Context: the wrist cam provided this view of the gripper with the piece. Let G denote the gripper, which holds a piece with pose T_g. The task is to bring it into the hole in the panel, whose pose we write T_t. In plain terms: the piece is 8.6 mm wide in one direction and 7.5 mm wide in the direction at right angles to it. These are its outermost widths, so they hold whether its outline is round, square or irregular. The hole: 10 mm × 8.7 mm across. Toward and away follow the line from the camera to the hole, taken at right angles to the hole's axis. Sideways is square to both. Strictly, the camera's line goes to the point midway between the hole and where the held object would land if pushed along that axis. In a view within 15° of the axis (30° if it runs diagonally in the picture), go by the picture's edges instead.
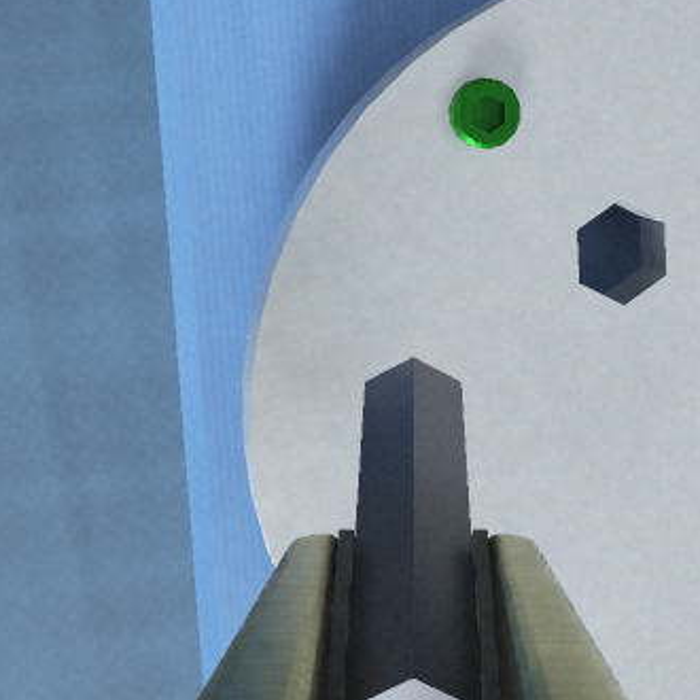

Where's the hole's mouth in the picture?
(622, 252)
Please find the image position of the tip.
(413, 406)
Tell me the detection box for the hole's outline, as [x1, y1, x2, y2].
[577, 202, 666, 302]
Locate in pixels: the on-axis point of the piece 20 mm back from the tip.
(413, 556)
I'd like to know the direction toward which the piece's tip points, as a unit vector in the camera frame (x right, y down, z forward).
[0.00, -0.36, 0.93]
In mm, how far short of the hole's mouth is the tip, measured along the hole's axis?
18.4 mm
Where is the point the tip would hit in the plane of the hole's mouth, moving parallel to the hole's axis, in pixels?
(366, 360)
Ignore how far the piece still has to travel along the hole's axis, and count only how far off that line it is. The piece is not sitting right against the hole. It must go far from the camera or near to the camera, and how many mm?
Far from the camera, by 16.7 mm.
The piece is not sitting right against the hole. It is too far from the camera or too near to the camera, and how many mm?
Too near to the camera, by 16.7 mm.
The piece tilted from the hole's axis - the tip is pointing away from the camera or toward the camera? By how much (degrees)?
away, 4°
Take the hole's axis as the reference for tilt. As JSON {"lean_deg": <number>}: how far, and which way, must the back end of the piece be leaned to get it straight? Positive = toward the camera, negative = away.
{"lean_deg": -4}
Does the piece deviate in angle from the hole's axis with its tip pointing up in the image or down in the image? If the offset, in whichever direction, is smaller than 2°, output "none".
up
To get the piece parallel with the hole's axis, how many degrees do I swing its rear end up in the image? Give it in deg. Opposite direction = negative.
20
